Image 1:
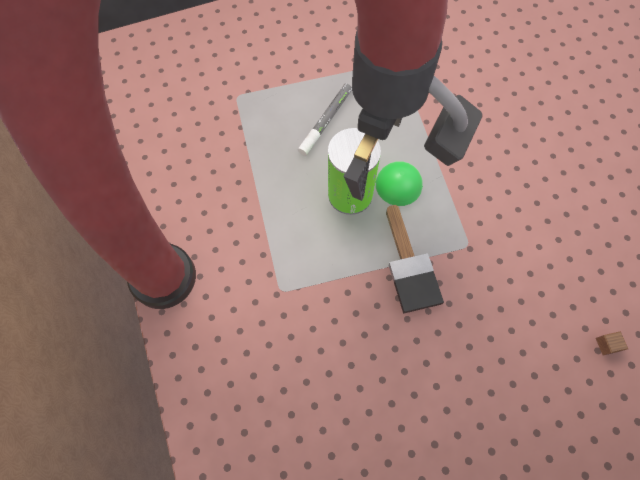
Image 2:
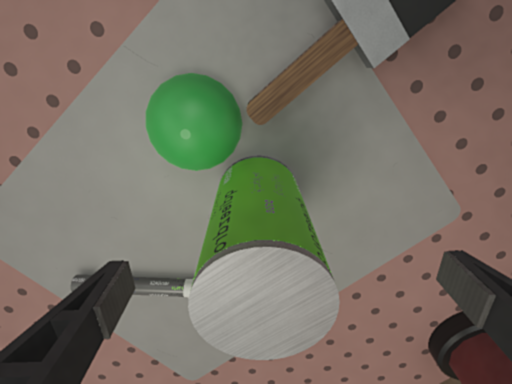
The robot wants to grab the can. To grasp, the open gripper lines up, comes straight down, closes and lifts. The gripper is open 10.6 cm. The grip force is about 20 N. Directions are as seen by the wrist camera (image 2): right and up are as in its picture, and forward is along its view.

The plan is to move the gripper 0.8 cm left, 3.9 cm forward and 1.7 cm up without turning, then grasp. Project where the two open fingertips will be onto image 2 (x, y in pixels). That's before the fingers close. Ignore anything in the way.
(150, 216) and (369, 210)

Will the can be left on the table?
Yes
